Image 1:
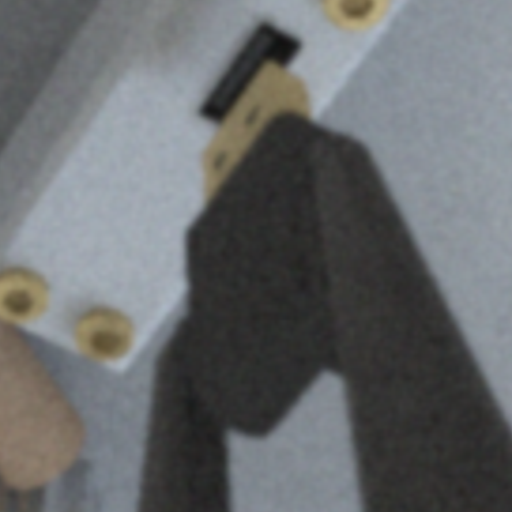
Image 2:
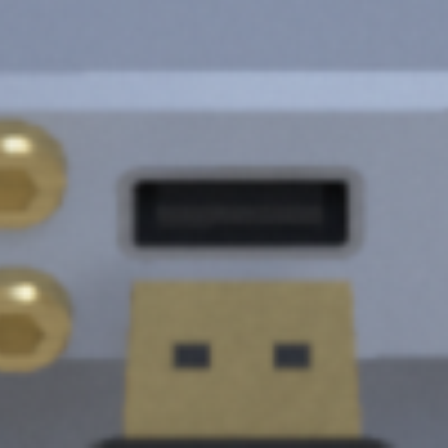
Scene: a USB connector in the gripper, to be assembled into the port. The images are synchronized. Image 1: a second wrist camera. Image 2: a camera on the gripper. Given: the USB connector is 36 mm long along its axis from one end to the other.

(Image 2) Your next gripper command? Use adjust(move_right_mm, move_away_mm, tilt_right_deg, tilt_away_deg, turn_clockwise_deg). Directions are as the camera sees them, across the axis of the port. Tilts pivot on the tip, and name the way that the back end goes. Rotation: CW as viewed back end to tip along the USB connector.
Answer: adjust(0.0, 0.0, 0, 0, 0)
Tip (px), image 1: (253, 117)
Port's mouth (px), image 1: (249, 78)
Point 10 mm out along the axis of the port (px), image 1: (254, 132)
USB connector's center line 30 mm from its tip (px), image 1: (275, 319)
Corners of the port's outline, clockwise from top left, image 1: (262, 18), (306, 42), (237, 135), (195, 113)
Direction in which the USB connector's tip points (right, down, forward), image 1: [-0.01, -0.49, 0.87]
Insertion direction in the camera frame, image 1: [0.00, -0.50, 0.87]
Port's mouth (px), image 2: (240, 213)
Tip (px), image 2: (241, 308)
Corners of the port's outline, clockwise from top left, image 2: (130, 179), (350, 178), (348, 247), (132, 248)
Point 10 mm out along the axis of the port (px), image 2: (241, 346)
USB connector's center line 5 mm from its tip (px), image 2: (241, 379)
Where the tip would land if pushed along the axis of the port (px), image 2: (240, 213)
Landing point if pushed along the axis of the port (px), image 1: (249, 78)
